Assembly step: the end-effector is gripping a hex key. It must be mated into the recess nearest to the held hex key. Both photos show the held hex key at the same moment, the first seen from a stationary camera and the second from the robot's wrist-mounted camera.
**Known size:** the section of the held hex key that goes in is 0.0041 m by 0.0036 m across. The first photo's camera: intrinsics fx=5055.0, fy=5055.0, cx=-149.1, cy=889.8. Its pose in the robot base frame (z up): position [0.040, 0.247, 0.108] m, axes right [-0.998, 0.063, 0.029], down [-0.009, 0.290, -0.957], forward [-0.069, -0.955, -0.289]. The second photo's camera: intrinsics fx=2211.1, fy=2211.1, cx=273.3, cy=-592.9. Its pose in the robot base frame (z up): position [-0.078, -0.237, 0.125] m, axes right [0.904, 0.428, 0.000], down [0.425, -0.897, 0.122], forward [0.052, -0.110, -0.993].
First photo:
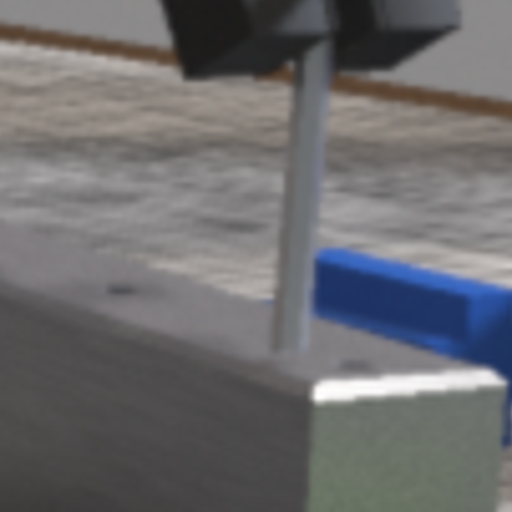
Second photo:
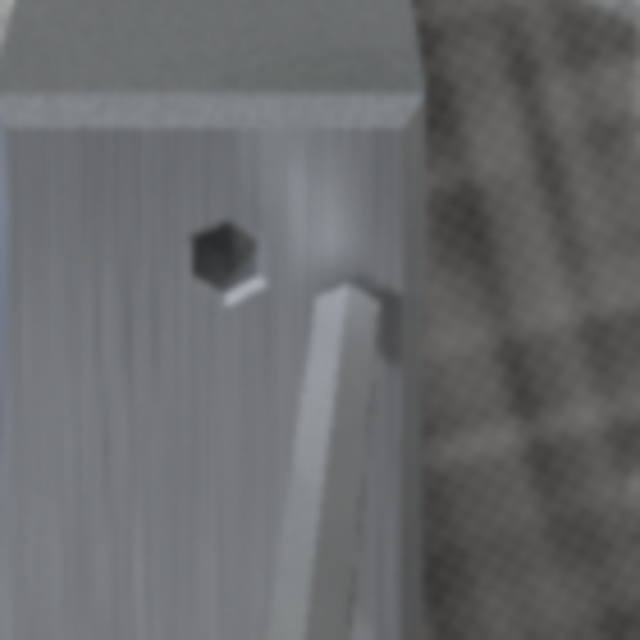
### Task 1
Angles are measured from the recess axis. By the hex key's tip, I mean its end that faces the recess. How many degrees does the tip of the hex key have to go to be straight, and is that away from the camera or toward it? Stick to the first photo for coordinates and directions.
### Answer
8°, away from the camera
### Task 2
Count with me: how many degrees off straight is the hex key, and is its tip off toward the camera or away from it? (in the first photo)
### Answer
8 degrees, toward the camera.
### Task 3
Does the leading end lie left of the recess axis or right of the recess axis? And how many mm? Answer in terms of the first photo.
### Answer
left, 7.1 mm
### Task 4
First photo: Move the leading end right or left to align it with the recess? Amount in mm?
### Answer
right, 7.1 mm
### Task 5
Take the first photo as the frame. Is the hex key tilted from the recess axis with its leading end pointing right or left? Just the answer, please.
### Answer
left
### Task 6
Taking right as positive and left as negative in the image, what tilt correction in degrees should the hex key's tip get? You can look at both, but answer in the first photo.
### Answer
2°
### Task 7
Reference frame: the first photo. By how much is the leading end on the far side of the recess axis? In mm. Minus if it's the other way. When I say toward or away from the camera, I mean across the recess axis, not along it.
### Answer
-2.0
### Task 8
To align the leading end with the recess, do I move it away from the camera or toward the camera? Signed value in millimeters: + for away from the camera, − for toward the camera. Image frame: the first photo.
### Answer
2.0
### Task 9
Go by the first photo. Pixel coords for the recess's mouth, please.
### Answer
(353, 364)
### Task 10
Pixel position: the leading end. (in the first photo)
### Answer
(288, 352)
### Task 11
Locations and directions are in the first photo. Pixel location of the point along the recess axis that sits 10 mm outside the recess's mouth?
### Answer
(358, 274)
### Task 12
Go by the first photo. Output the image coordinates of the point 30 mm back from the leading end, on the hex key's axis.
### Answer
(312, 76)
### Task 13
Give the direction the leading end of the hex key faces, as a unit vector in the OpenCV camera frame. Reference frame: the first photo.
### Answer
[-0.07, 0.99, 0.15]
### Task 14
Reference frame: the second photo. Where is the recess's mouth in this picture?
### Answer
(225, 261)
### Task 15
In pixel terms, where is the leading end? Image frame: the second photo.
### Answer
(348, 313)
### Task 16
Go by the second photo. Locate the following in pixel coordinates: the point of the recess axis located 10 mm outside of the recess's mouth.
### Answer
(221, 356)
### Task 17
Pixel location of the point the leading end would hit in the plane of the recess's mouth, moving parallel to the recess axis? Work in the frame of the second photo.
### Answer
(347, 300)
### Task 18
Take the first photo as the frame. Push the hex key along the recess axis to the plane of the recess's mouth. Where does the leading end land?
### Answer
(287, 364)
